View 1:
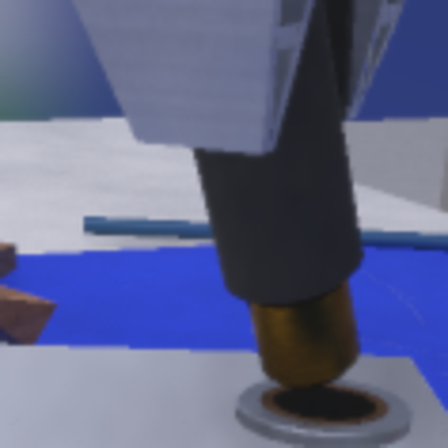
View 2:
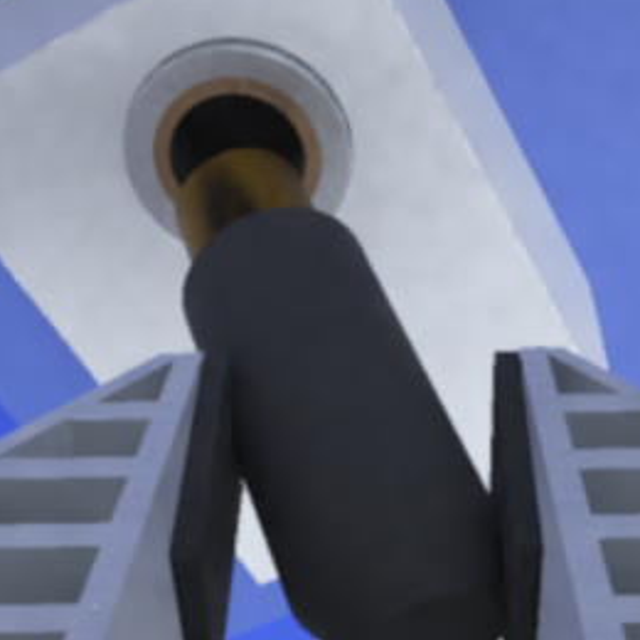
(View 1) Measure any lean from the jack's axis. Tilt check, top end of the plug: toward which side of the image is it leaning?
Left
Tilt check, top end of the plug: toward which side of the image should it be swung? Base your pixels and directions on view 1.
Right
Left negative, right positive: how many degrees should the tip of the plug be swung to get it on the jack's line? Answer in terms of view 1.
-14.2°
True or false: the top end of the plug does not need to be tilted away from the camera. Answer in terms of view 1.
False
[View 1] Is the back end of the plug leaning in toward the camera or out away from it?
toward
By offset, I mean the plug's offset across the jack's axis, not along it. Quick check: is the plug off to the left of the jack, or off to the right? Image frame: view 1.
It's off to the left.
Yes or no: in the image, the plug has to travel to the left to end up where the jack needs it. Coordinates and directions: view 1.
No
